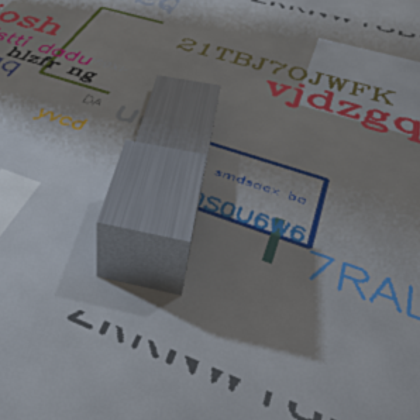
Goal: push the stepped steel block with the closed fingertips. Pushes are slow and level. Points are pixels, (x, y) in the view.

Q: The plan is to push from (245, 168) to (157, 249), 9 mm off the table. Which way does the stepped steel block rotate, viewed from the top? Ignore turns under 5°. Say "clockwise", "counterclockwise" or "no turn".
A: clockwise
